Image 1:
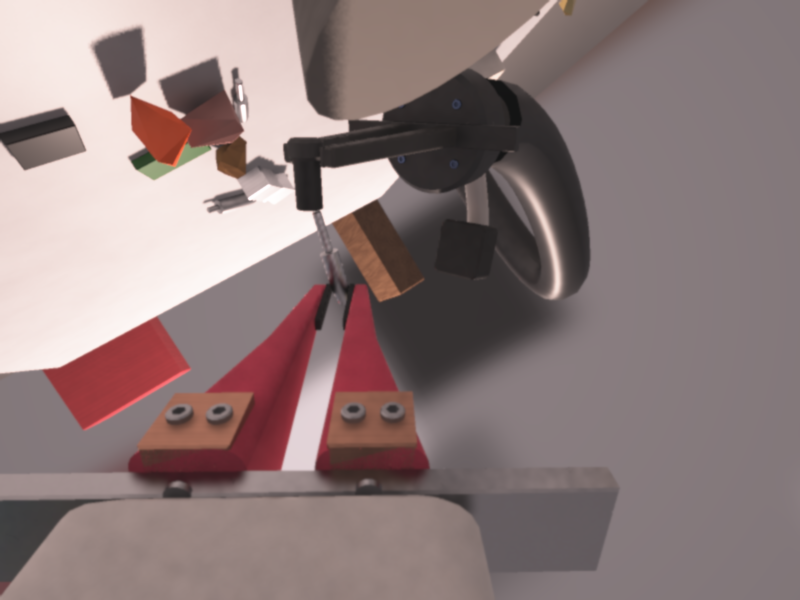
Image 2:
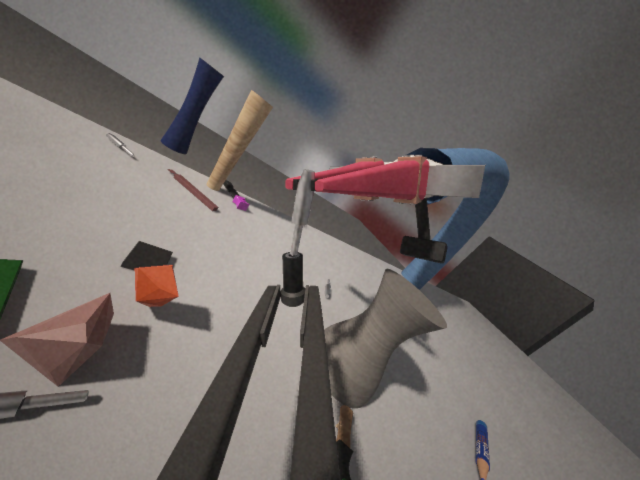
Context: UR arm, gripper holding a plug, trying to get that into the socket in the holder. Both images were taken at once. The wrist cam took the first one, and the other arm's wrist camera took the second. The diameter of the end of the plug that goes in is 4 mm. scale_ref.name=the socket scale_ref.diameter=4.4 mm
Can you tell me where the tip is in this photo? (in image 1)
(316, 211)
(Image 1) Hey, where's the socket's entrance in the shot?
(309, 208)
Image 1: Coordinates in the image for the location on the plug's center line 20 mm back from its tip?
(330, 256)
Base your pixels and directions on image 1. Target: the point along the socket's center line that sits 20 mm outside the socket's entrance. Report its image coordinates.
(313, 255)
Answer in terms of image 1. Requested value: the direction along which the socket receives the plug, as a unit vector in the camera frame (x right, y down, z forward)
[0.01, -0.92, -0.39]
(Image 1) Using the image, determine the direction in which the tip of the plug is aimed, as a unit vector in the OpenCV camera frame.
[-0.23, -0.89, -0.39]
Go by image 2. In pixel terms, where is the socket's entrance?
(292, 255)
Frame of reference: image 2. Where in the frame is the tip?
(293, 254)
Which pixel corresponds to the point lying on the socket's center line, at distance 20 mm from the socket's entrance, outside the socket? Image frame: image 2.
(291, 217)
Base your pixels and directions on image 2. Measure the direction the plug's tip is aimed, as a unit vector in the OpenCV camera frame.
[-0.20, 0.90, 0.38]
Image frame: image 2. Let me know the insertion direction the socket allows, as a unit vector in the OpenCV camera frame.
[-0.01, 0.97, 0.25]
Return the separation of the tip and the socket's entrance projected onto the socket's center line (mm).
1.5 mm
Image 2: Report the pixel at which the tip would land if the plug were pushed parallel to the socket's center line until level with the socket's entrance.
(293, 257)
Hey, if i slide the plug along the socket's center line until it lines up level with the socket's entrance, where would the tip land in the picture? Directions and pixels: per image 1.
(315, 207)
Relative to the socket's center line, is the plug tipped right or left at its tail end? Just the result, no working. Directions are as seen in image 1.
right
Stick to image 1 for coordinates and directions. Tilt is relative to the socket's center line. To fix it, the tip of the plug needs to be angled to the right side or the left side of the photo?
It needs to be angled to the right side.
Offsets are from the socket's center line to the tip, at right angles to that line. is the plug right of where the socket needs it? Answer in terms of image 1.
yes
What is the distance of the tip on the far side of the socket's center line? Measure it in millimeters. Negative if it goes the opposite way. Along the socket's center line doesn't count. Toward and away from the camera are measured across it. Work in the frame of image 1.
1.3
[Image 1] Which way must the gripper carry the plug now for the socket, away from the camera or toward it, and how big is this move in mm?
Toward the camera, 1.3 mm.
